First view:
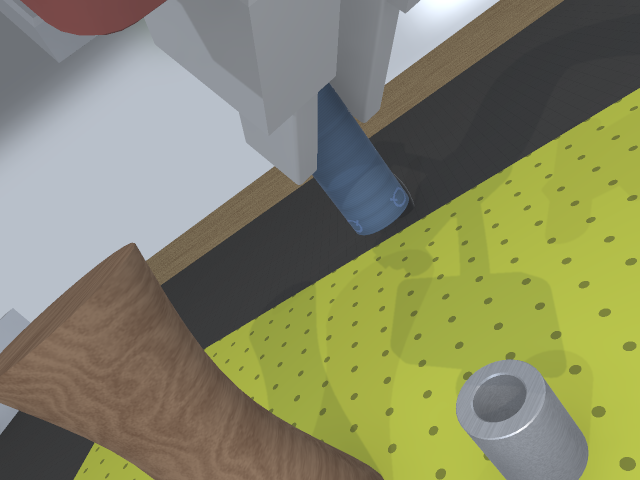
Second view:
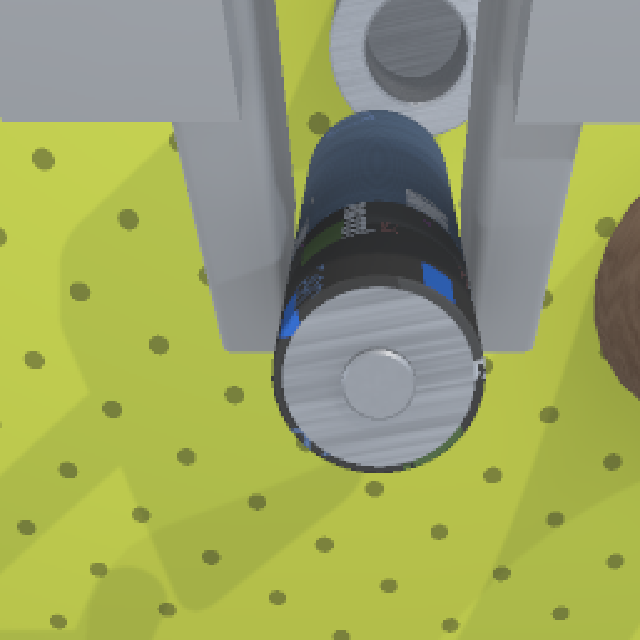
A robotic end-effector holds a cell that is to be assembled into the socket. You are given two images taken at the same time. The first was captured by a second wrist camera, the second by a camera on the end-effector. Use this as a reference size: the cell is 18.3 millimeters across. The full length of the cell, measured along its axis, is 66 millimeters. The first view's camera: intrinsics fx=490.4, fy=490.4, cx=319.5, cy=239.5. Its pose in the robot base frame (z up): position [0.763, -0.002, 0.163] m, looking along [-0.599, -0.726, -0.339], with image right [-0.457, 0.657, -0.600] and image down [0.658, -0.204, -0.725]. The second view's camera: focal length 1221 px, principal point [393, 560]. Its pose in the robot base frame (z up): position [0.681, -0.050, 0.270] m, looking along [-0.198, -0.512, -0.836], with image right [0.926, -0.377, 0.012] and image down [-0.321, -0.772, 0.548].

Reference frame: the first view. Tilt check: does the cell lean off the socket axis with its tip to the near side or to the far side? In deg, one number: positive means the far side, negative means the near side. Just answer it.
1
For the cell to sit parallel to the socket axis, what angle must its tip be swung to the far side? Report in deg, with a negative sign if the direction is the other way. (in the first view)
-1
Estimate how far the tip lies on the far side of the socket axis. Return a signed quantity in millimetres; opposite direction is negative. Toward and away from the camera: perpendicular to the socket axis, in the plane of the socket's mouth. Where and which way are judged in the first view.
5
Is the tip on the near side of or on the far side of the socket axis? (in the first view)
far side
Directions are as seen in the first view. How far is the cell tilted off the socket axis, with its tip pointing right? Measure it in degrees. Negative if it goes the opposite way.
-1
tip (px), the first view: [382, 214]
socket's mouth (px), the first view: [497, 396]
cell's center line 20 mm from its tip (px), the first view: [343, 161]
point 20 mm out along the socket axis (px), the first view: [468, 358]
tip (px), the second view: [377, 181]
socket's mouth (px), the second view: [416, 49]
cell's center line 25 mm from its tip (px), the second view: [378, 239]
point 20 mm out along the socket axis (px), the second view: [419, 73]
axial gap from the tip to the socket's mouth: 76 mm
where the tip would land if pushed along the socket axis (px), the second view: [377, 61]
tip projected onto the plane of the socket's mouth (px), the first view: [505, 378]
